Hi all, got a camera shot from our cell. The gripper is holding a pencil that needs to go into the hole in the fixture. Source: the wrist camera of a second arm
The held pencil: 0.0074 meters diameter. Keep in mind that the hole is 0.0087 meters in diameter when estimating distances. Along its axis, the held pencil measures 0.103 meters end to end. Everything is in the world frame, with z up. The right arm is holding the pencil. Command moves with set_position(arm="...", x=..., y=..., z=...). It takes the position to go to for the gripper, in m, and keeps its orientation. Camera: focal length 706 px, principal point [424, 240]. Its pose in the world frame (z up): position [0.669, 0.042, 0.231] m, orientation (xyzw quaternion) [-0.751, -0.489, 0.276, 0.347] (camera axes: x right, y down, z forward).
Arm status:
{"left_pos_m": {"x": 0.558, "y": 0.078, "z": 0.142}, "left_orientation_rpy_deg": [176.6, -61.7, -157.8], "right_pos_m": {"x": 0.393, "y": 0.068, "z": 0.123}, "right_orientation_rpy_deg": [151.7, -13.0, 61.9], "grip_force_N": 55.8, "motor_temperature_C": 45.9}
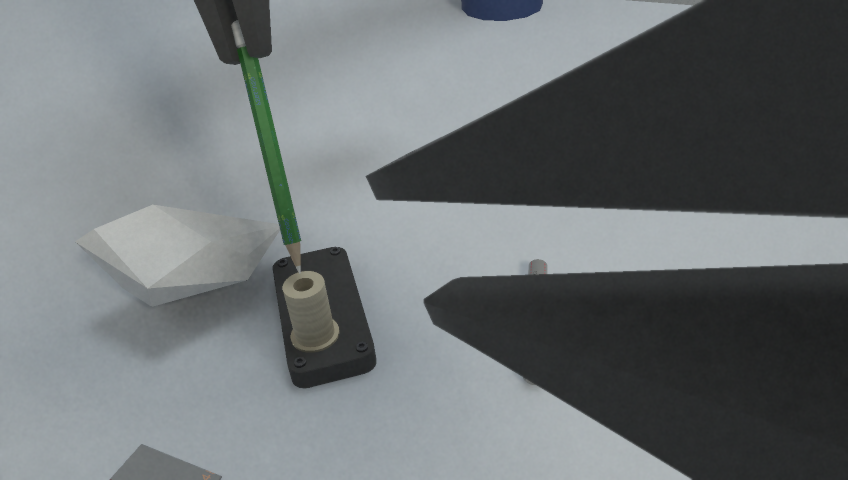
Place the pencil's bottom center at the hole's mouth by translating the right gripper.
set_position(arm="right", x=0.393, y=0.068, z=0.117)
